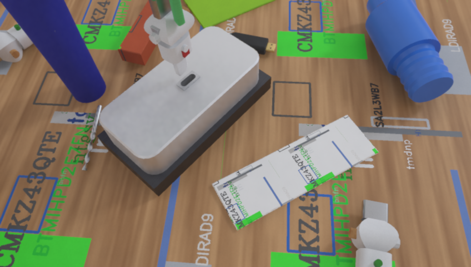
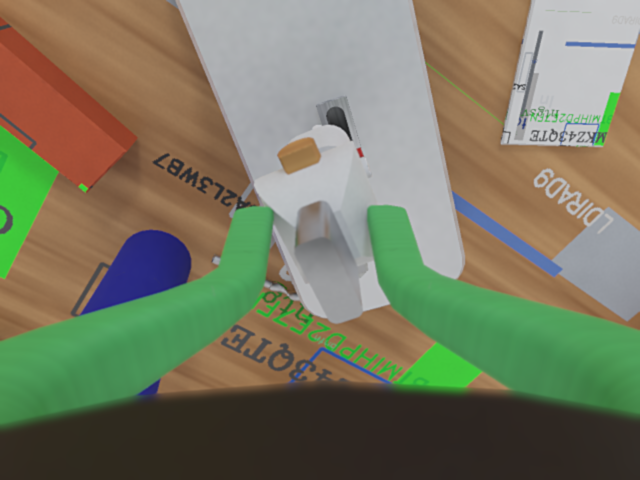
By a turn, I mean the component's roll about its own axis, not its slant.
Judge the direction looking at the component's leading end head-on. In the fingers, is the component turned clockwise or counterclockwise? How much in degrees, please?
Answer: Clockwise, 22°

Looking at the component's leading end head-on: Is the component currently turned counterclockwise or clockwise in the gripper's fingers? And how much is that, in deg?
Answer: Clockwise, 22°

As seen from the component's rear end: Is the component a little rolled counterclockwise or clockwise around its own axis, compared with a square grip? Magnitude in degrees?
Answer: Counterclockwise, 22°

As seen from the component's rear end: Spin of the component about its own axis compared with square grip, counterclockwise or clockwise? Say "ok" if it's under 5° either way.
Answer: Counterclockwise
